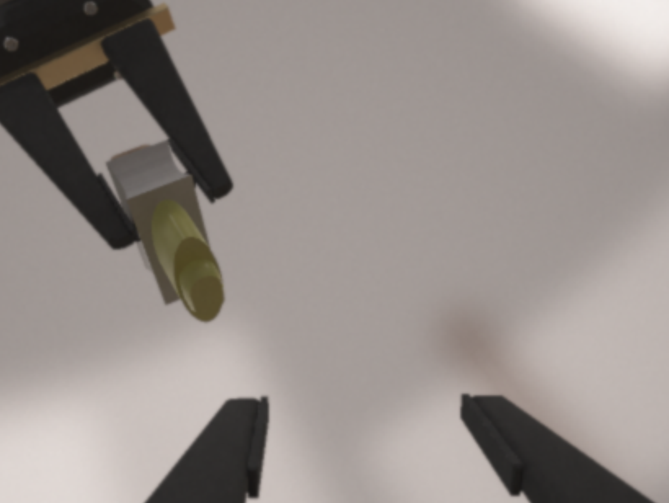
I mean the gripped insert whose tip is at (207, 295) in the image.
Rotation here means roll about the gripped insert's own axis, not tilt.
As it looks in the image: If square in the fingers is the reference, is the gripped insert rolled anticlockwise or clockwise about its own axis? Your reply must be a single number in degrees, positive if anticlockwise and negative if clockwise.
-6
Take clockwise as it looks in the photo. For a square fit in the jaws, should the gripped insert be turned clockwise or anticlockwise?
anticlockwise
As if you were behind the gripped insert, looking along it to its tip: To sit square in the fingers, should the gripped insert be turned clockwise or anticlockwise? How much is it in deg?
6° clockwise
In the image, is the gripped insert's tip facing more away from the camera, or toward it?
toward
